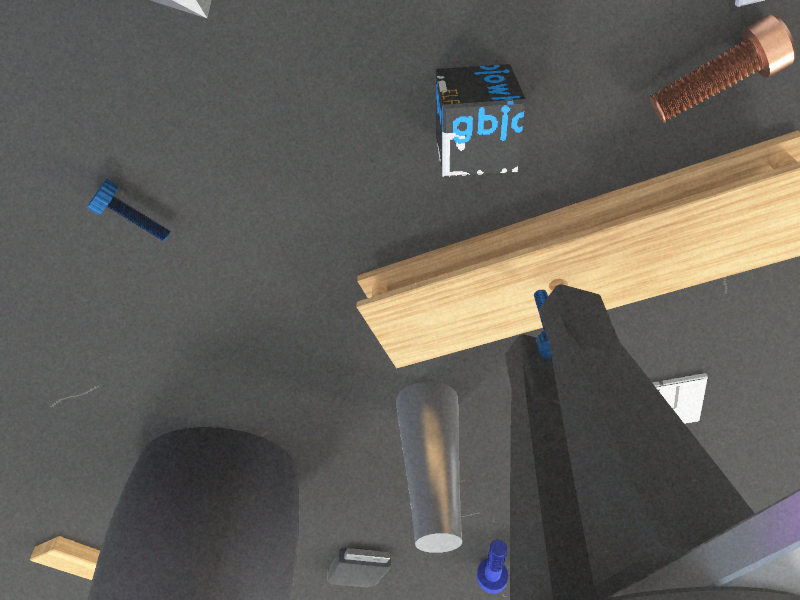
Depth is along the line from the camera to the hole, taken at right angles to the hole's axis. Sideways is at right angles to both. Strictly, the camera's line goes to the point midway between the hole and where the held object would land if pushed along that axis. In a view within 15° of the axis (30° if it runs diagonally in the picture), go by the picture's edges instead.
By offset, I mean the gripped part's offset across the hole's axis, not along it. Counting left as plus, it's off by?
5 mm
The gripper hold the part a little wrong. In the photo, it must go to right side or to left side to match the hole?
Right side
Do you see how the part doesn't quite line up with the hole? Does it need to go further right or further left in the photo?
It needs to go further right.
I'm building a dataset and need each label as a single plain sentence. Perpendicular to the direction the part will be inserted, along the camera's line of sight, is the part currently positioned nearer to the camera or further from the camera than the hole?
It is positioned nearer to the camera.
